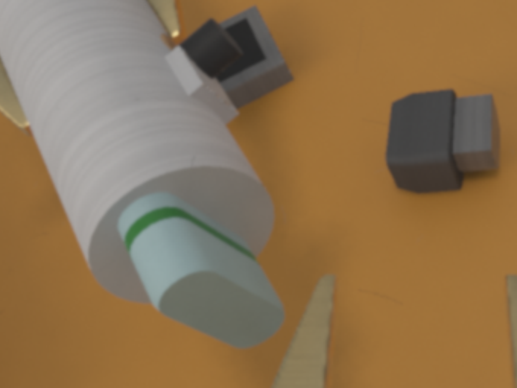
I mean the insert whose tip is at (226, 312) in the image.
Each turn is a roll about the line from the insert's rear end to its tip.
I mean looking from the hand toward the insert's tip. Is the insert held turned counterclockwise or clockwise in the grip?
Clockwise

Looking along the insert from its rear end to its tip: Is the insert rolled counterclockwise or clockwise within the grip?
Clockwise

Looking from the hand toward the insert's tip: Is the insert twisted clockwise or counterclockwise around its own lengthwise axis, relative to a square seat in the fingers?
Clockwise
